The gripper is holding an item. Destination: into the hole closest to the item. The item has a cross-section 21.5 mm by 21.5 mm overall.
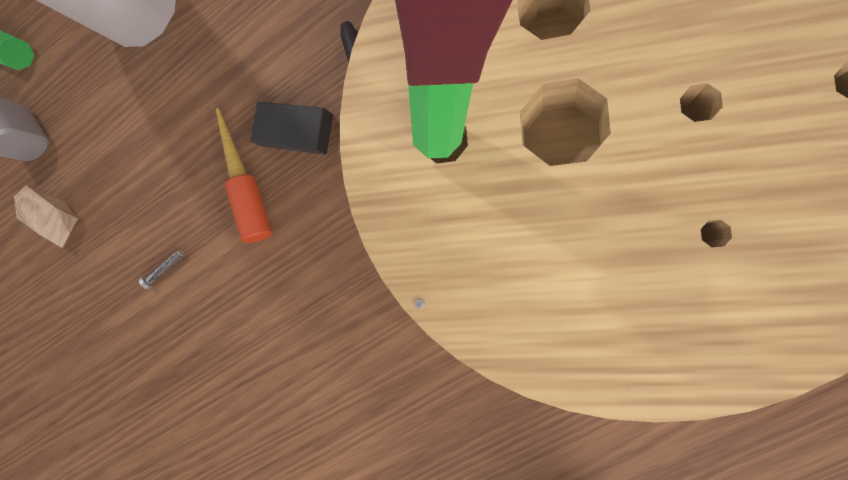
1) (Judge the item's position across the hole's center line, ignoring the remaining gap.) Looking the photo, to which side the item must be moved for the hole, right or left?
Right
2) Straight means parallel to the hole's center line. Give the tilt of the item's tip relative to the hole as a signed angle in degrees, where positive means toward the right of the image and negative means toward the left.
-14°
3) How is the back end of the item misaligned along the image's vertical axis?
Tilted up
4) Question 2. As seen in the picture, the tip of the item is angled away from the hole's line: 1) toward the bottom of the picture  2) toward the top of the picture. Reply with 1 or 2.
1
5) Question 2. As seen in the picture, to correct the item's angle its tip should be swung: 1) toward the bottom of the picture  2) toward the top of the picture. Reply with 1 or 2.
2
